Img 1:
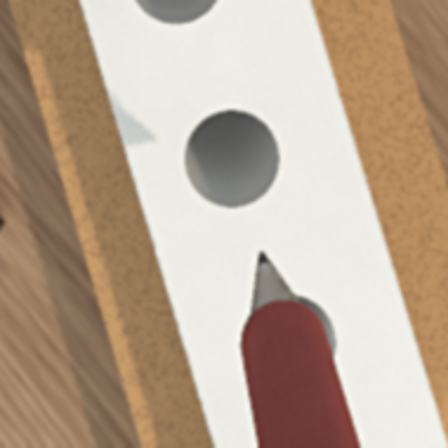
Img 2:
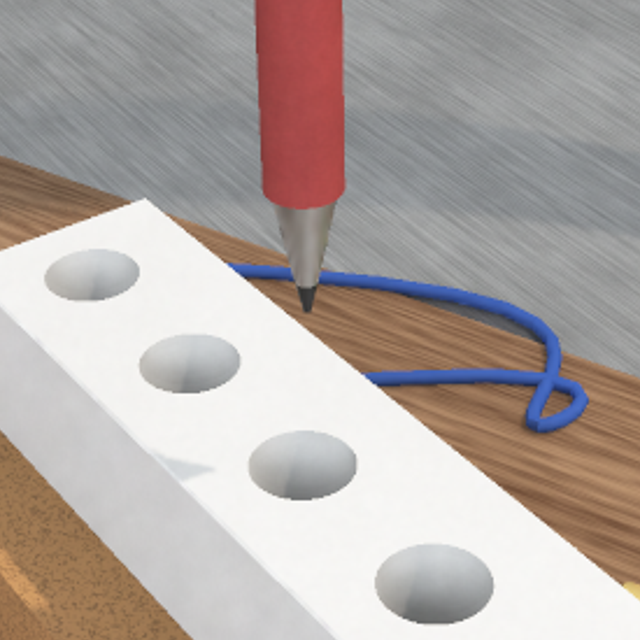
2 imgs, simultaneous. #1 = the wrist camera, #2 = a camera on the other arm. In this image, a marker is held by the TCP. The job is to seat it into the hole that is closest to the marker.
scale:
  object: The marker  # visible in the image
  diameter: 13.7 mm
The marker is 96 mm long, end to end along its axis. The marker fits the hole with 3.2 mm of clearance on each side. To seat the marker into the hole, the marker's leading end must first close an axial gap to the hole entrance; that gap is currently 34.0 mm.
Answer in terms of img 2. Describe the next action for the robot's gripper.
It's lined up and straight, so push it straight in.

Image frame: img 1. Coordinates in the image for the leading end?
(261, 254)

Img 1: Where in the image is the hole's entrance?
(232, 158)

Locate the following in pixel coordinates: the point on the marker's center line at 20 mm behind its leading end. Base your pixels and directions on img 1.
(279, 325)

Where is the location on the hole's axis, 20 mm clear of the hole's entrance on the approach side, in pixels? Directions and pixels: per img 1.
(243, 209)

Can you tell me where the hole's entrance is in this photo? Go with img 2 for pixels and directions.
(302, 464)

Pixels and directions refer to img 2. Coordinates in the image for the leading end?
(307, 311)

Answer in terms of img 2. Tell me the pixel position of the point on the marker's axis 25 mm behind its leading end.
(303, 185)

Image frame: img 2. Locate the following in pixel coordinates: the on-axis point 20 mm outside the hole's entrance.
(299, 376)

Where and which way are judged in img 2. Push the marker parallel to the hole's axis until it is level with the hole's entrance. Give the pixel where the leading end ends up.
(311, 464)

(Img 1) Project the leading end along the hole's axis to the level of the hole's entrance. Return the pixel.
(239, 161)
